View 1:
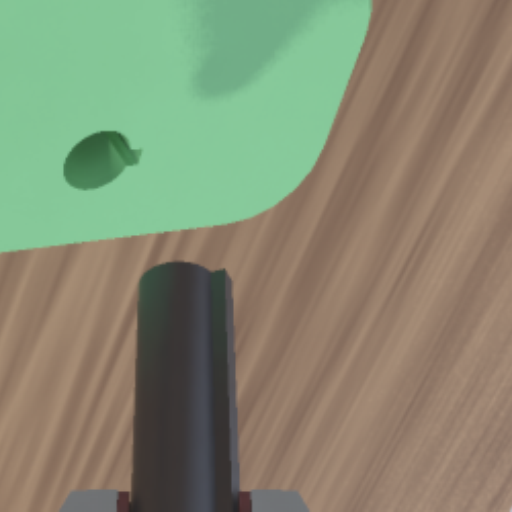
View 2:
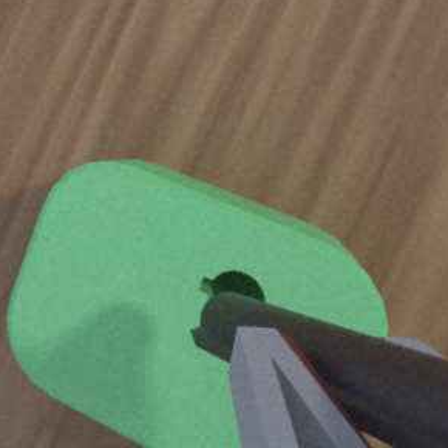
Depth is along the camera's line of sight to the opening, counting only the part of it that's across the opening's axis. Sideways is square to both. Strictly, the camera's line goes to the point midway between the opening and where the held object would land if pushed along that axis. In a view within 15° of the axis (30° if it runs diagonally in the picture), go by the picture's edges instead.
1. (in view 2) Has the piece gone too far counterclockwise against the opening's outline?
Yes
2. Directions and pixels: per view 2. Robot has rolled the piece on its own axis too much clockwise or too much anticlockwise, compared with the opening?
anticlockwise
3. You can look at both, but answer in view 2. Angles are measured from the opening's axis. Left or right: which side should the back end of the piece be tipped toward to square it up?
Left
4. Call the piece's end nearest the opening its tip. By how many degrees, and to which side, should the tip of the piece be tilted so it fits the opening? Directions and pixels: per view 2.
26° to the right
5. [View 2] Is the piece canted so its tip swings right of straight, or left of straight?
Left
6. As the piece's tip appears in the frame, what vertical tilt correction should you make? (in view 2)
Tip tilted up
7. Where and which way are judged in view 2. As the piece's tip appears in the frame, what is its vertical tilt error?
Tip tilted down
